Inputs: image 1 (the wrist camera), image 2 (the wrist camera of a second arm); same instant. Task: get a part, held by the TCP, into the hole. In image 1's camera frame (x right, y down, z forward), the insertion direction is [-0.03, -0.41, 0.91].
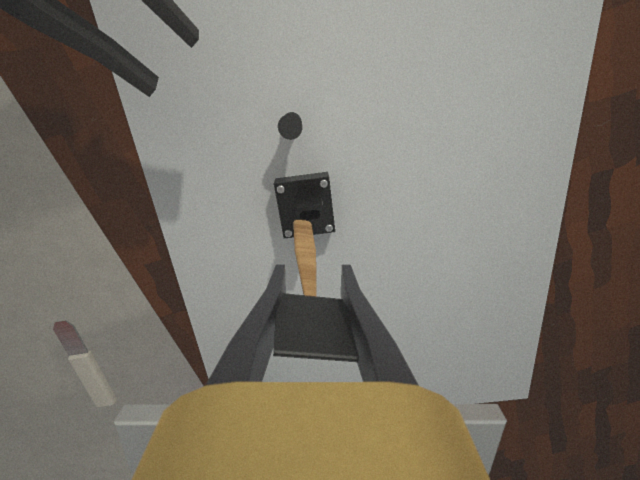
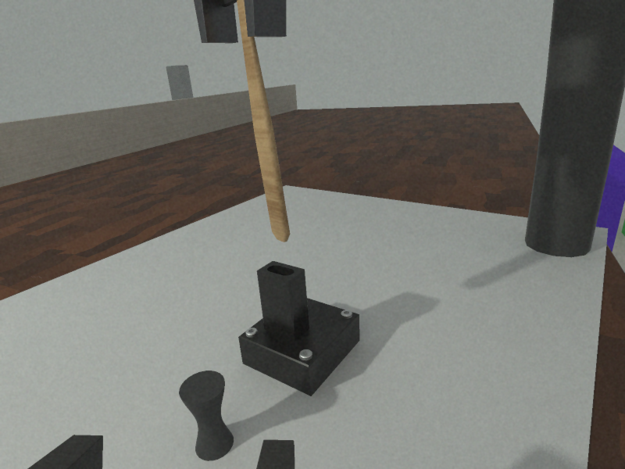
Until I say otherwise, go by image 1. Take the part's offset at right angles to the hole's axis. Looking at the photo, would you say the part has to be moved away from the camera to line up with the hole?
Yes
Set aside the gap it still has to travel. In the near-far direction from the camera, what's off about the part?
It's too near the camera.
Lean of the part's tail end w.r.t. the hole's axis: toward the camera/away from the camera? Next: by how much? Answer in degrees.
2 degrees toward
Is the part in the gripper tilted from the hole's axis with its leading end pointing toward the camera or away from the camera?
away
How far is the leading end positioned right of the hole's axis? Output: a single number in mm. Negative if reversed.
-5.9
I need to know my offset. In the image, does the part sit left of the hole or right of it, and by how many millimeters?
Left of it, 5.9 mm
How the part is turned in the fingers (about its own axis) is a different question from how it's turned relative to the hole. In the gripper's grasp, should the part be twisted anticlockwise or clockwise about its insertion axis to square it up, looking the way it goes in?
Anticlockwise
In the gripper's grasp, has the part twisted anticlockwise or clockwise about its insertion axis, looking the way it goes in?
Clockwise
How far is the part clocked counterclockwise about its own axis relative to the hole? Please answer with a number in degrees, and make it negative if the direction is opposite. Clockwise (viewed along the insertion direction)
-16
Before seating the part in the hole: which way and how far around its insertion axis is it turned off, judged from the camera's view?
clockwise 16°
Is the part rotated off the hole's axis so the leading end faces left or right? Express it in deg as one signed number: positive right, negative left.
-3
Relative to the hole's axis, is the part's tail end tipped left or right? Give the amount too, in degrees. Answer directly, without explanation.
3 degrees right
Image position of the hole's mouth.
[309, 215]
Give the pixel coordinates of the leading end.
[302, 222]
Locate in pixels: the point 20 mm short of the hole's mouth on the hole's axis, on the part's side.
[310, 224]
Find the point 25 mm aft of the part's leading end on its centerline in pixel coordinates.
[303, 233]
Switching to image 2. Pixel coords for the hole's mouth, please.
[280, 270]
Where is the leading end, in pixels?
[282, 239]
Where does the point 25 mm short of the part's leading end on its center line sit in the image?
[274, 192]
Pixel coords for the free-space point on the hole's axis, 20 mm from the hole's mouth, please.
[276, 236]
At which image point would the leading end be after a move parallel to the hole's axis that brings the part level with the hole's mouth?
[285, 274]
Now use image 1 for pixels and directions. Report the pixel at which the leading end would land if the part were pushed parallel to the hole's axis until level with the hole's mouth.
[302, 212]
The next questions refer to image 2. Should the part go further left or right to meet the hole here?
left
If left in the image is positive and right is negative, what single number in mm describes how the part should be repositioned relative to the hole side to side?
+2.4 mm
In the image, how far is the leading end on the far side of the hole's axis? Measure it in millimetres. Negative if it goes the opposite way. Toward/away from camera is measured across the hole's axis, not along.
-5.7
